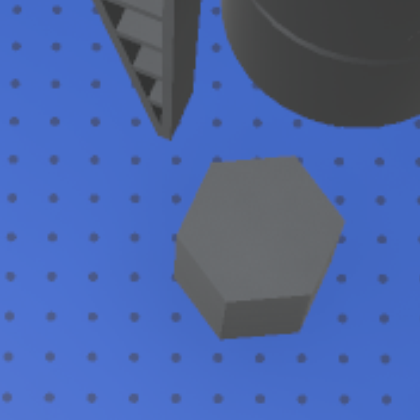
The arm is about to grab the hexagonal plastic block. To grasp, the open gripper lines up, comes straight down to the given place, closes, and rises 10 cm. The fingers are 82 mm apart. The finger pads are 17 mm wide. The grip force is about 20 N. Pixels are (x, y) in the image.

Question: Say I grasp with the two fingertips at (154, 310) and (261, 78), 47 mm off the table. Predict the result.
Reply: The fingers miss it, and close on air.
